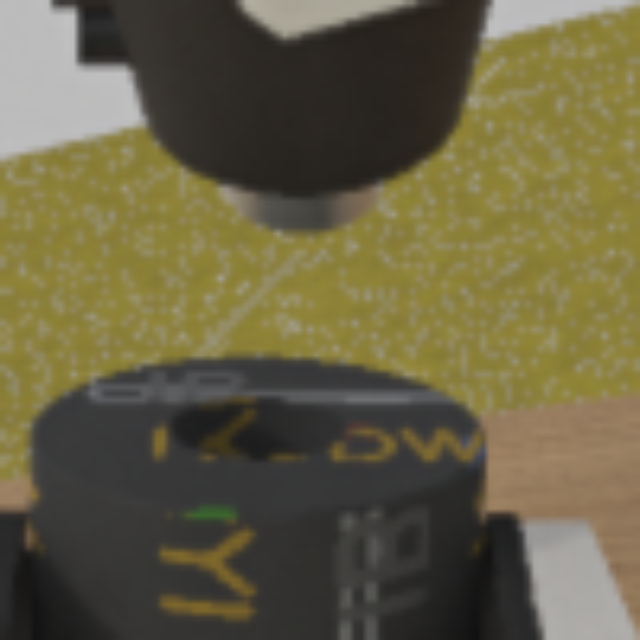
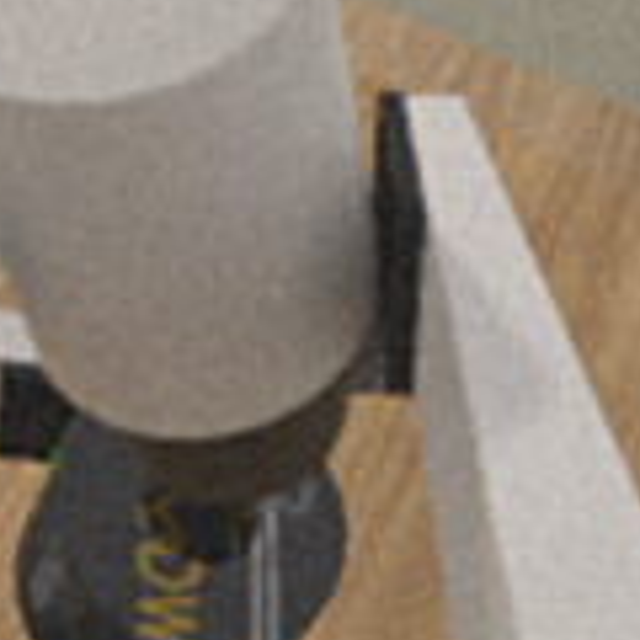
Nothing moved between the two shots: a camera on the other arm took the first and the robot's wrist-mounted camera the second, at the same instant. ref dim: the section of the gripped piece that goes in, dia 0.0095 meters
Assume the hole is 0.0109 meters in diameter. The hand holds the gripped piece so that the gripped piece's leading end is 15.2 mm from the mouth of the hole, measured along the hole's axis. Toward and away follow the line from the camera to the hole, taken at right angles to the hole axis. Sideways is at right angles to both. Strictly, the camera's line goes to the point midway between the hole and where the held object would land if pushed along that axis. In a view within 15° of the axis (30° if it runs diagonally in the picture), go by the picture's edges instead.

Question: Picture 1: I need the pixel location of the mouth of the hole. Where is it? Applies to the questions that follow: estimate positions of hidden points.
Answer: (258, 426)
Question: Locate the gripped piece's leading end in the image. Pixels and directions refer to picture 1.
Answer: (303, 182)
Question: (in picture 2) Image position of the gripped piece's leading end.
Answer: (247, 447)
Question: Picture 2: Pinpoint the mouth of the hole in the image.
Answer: (201, 507)
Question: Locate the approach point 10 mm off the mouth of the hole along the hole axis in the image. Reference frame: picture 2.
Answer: (233, 452)
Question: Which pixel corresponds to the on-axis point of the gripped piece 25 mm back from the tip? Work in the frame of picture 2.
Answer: (196, 264)
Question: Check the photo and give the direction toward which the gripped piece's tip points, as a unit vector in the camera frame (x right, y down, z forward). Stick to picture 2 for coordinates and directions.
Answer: [0.19, 0.69, 0.69]
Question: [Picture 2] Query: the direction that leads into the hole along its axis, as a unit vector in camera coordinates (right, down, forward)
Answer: [-0.24, 0.65, 0.72]
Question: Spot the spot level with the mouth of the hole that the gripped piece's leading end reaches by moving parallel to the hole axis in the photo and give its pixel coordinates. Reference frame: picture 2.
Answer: (198, 532)
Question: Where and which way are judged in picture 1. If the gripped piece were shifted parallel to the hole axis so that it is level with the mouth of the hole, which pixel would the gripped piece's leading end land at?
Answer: (299, 428)
